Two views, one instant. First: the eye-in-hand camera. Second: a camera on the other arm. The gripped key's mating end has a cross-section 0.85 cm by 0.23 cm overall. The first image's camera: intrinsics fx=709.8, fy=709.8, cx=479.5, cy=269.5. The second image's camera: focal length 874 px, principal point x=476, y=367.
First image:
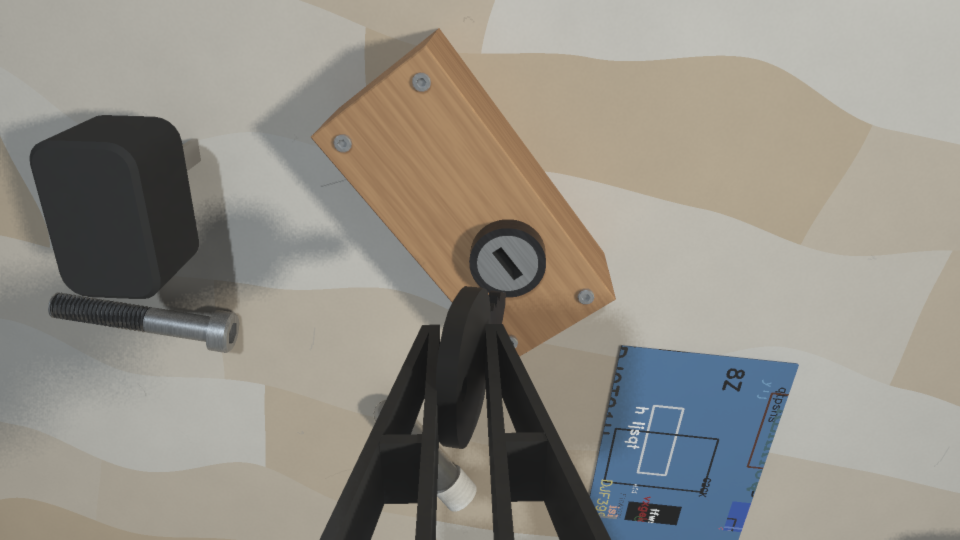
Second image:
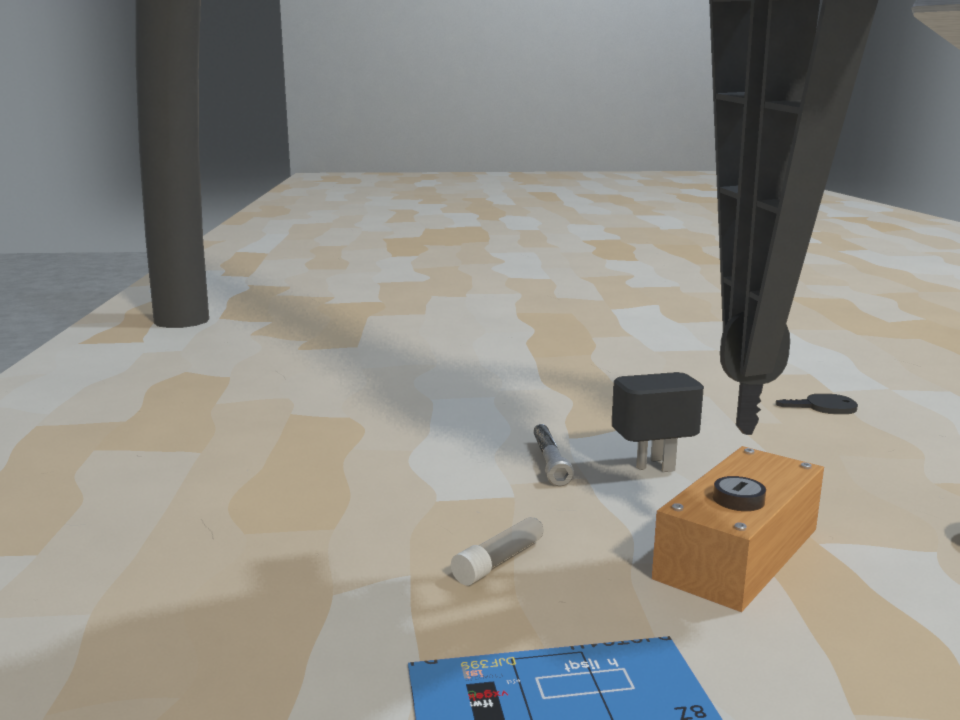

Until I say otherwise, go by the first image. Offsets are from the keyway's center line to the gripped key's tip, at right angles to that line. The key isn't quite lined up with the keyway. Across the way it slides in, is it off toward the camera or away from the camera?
toward
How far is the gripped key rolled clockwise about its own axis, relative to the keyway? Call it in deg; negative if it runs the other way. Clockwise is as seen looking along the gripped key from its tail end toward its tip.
37.1
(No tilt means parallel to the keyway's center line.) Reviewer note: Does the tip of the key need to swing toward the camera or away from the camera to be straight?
The tip needs to swing 5.5° toward the camera.
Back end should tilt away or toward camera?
away
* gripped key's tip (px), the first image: x=500, y=297
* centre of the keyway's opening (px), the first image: x=507, y=263
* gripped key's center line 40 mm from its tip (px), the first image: x=452, y=390
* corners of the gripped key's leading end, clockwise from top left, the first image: x=495, y=291, x=505, y=292, x=505, y=303, x=494, y=302
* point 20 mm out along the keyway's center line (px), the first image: x=506, y=304
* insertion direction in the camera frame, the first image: [0.05, -0.44, 0.90]
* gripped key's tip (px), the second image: x=747, y=434
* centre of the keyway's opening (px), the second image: x=740, y=486
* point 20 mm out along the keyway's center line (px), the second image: x=745, y=435
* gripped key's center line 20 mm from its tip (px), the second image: x=752, y=379
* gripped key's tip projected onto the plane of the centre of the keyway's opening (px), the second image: x=742, y=484
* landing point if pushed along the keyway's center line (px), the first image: x=502, y=257
